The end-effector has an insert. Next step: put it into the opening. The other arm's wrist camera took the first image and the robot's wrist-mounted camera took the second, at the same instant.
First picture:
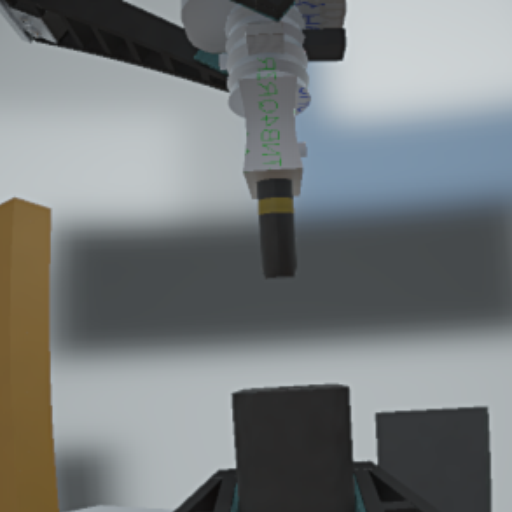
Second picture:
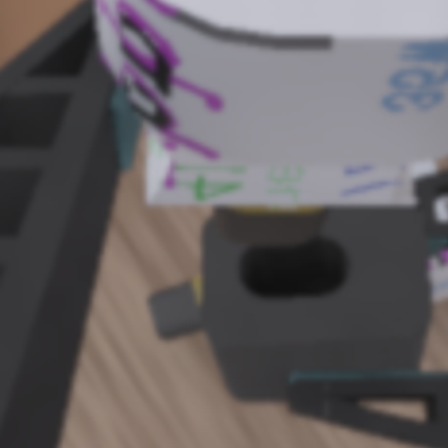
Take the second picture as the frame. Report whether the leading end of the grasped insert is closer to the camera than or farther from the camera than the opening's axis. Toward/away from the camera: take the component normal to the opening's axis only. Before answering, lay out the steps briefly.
The second picture: tip at (267, 222), opening at (294, 267)
The first picture: tip at (280, 278), opening at (293, 387)
Let g be the gap along the axis, d the offset away from the second picture's camera, and s the offset to the right in the second picture
s ≈ -3.0 mm
In the second picture it looks 6.8 mm out along the axis: 0.32 g + 0.95 d + 0.02 s = 6.8
In the first picture it looks 25.7 mm out along the axis: 1.0 g - 0.02 s = 25.7
Solving: g = 25.6 mm, d = -1.4 mm
Answer: Closer
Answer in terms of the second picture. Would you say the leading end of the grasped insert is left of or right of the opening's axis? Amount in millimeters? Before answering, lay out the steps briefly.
Tip at (267, 222), opening at (294, 267)
Gap along the axis ≈ 25.6 mm
Pushed straight in, it lands at (276, 277)
Its miss has a component of 18.9 px left
Scale that way ≈ 6.31 px/mm
Offset = 18.9 / 6.31 = 3.0 mm
Answer: Left, 3.0 mm
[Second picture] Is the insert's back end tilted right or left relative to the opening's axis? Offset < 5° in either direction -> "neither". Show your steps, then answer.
Tip at (267, 222)
50 mm back along its center line: (300, 56)
If it were straight, that would be at (243, 57)
The difference has a component of 57.4 px right
At about 9.39 px/mm, that's 57.4 / 9.39 = 6.1 mm
Its back end leans asin(6.1 / 50) = 7° that way, so its tip points left
Answer: Right
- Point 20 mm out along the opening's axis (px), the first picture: (288, 300)
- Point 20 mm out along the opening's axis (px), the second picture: (289, 224)
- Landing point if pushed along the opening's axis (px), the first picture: (286, 387)
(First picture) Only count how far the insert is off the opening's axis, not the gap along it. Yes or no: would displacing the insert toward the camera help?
Yes
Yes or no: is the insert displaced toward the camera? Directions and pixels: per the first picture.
No
